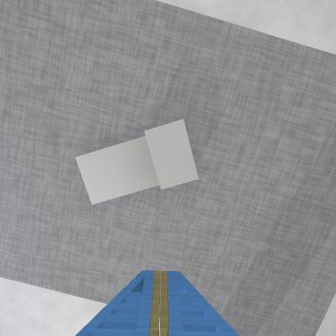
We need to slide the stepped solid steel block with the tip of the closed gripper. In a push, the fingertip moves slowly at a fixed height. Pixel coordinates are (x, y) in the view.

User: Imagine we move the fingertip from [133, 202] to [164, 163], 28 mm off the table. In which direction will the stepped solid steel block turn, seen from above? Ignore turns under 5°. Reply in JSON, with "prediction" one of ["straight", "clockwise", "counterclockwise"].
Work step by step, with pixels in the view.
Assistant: In the view, it goes mostly up.
The center of mass is at [153, 160].
The push's line passes right of the center of mass.
Pushing up, right of the center of mass, turns it counterclockwise.
Answer: {"prediction": "counterclockwise"}
